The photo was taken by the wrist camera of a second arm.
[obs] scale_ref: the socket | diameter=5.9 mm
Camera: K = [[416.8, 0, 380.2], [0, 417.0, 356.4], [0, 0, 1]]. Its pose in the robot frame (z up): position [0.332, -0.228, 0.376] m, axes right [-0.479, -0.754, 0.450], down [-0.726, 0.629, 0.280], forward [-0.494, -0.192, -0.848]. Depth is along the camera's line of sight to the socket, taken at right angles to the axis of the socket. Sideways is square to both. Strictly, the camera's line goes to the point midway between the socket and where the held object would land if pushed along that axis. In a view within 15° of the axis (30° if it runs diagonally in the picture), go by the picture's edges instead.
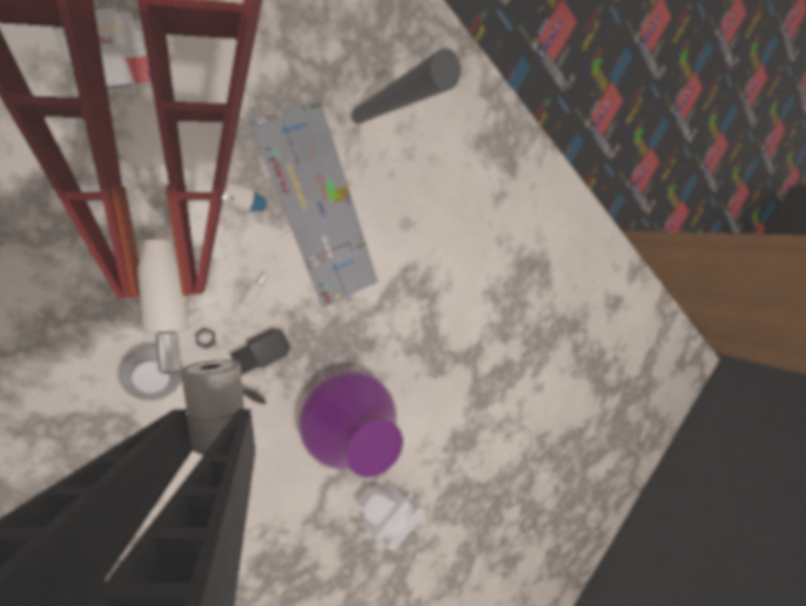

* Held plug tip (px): (170, 373)
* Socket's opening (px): (210, 367)
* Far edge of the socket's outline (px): (209, 364)
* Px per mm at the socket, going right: 3.9
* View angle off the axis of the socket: 74°
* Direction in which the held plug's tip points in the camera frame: [0.05, 1.00, 0.06]
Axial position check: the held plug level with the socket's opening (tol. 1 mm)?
Yes
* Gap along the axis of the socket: 0.6 mm
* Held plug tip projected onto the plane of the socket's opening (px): (170, 375)
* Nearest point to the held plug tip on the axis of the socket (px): (210, 365)
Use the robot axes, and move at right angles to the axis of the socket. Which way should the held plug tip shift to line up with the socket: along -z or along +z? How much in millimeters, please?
2.8 mm -z
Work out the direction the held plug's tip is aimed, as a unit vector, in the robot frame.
[-0.78, 0.58, 0.25]
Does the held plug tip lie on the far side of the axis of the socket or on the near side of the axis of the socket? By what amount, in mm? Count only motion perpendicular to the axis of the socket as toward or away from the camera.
3.0 mm to the near side
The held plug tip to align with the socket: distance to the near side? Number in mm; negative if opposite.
-3.0
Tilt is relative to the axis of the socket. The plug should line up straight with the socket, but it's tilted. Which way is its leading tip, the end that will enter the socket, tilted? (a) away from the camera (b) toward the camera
b
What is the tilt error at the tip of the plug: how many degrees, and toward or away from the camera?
12° toward the camera
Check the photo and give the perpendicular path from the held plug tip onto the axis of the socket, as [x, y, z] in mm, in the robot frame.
[-5.5, -8.4, -2.8]
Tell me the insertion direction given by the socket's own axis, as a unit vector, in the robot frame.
[-0.84, 0.54, 0.04]
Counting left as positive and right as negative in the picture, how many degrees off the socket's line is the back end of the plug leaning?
-4°
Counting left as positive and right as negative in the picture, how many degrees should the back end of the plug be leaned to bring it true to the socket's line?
4°
